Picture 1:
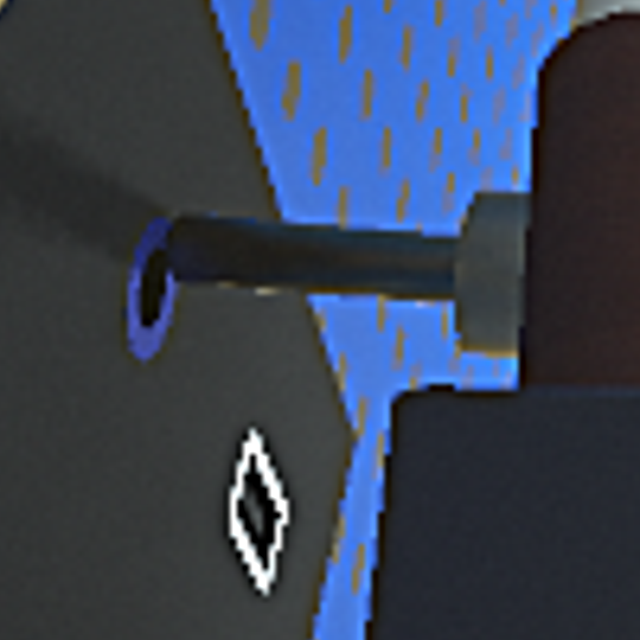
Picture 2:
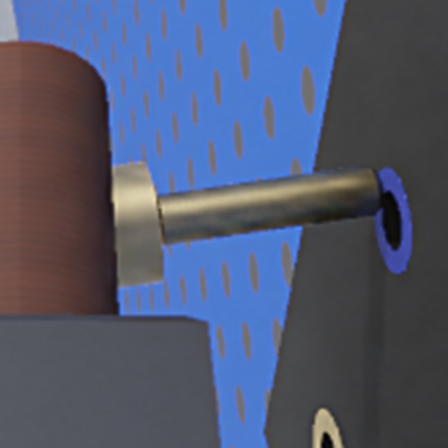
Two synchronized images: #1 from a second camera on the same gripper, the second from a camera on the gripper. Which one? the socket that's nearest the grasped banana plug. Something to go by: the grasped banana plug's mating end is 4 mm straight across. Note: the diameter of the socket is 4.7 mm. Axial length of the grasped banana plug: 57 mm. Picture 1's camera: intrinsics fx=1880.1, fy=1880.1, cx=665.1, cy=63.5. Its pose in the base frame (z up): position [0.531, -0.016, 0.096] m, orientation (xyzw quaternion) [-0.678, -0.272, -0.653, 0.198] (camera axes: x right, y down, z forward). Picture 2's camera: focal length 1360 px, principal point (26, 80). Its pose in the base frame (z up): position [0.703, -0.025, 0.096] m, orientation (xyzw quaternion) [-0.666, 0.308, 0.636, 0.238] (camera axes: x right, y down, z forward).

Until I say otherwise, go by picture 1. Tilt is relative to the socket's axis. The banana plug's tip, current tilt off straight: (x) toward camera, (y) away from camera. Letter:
y
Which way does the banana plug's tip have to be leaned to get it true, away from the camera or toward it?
Toward
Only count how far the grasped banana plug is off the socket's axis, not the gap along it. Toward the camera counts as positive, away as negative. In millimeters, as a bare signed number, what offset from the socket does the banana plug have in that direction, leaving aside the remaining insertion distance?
-2
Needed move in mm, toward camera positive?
2 mm
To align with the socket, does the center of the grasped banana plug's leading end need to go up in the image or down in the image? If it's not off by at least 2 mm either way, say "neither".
Down
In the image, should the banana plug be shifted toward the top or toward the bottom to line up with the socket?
Toward the bottom
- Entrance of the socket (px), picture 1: (152, 288)
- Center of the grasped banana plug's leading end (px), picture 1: (172, 247)
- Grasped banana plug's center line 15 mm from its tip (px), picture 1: (423, 267)
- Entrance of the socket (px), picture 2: (392, 220)
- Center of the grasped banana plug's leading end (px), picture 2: (378, 189)
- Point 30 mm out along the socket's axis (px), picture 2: (3, 253)
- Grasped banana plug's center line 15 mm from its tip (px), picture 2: (190, 216)
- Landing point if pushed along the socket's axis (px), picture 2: (381, 188)
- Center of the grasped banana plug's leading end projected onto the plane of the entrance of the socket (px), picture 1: (168, 247)
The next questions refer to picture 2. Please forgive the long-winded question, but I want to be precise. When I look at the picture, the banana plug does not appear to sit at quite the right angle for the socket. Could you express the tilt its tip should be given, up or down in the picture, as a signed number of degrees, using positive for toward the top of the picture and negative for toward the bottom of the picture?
-3°
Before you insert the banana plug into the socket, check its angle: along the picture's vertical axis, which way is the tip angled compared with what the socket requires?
Up
